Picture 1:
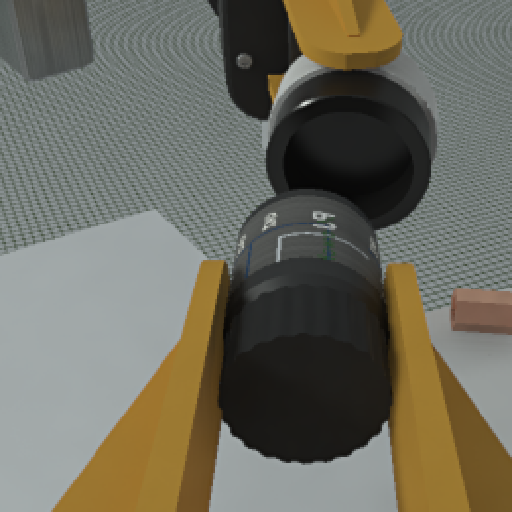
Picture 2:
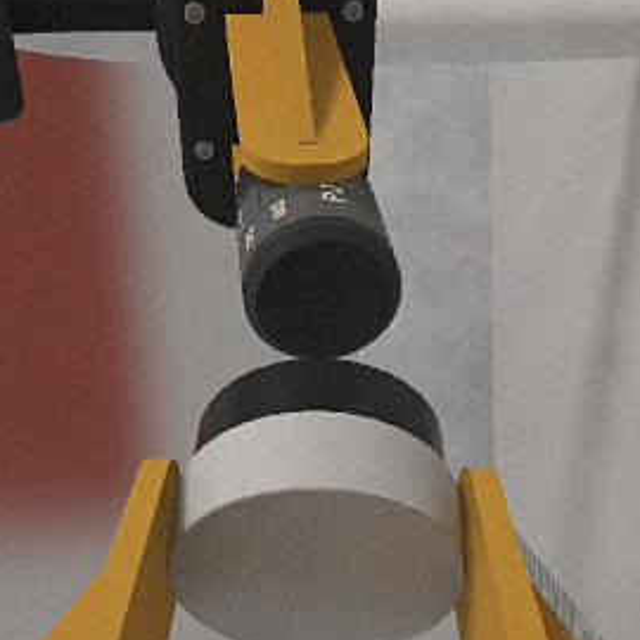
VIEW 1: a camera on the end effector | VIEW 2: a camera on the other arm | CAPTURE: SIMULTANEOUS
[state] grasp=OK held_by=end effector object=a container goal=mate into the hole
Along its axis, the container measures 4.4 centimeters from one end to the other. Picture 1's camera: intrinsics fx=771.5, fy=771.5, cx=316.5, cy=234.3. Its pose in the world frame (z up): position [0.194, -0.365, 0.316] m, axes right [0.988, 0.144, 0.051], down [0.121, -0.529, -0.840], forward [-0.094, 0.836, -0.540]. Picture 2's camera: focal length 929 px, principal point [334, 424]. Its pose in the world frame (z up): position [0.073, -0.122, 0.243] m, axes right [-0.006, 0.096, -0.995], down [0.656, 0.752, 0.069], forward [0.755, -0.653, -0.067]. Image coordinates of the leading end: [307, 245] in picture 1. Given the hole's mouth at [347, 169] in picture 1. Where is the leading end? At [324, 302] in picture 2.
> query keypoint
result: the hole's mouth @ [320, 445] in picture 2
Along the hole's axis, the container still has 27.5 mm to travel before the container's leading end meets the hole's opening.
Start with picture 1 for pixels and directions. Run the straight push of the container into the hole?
Not yet. Swing the container's rear end 6 degrees to the left and 8 degrees away from the viewer, pivoting on its leading end. Move the container 5 mm to the right and 1 mm toward the viewer. Then slide it straight in.
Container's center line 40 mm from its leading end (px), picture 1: [305, 386]
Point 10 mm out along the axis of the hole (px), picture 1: [343, 195]
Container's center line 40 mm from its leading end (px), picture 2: [301, 193]
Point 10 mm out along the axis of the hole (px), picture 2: [321, 398]
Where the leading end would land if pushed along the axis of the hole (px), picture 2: [321, 421]
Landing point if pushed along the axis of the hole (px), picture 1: [323, 168]
